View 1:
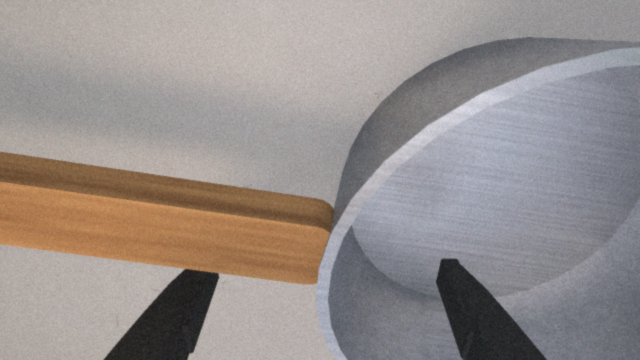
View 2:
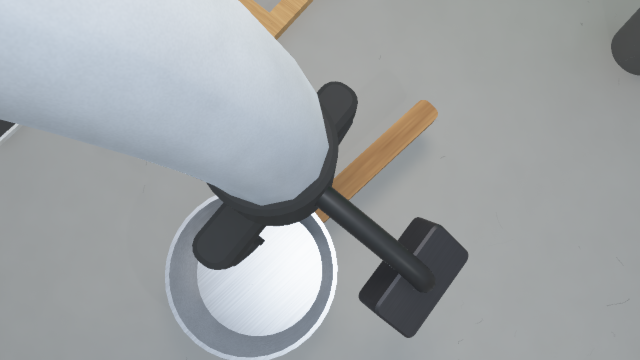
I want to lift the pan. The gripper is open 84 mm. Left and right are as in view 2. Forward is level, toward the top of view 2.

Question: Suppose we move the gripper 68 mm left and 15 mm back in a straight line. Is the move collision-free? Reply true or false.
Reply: false
